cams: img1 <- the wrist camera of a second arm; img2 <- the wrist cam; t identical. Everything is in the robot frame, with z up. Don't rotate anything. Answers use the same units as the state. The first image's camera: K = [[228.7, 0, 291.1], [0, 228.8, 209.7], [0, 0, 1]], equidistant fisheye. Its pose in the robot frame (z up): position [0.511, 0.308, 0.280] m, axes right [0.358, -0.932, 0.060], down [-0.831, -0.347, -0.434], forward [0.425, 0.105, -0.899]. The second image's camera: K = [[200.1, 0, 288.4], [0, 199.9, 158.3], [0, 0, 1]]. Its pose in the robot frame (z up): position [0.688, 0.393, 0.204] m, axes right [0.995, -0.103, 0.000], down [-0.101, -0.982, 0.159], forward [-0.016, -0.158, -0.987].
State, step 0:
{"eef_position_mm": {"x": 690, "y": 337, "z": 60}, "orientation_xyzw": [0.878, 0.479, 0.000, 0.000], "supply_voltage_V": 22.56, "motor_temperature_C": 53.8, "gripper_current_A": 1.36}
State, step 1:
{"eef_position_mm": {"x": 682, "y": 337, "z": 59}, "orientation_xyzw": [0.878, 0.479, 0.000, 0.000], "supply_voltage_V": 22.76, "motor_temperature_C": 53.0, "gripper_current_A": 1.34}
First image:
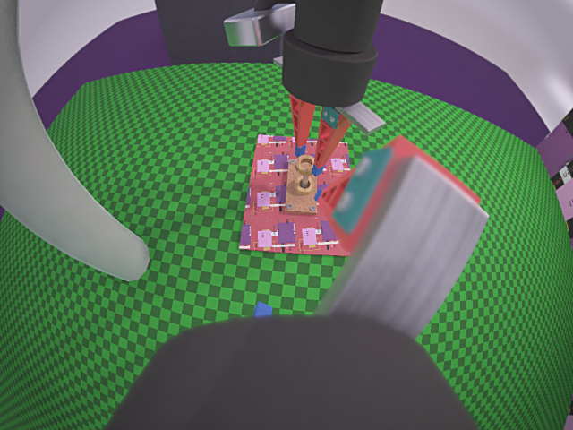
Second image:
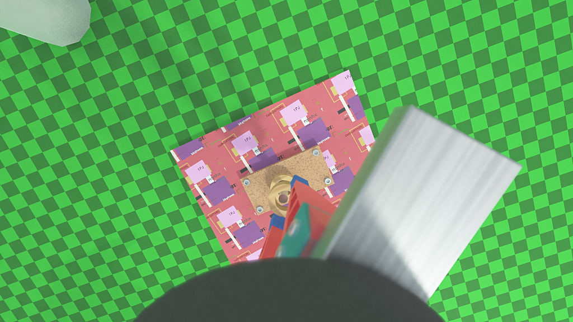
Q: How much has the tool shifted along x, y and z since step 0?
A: {"x": -8, "y": 0, "z": -1}

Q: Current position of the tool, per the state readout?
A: {"x": 682, "y": 337, "z": 59}

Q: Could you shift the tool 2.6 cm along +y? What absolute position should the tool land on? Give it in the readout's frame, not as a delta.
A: {"x": 682, "y": 363, "z": 59}
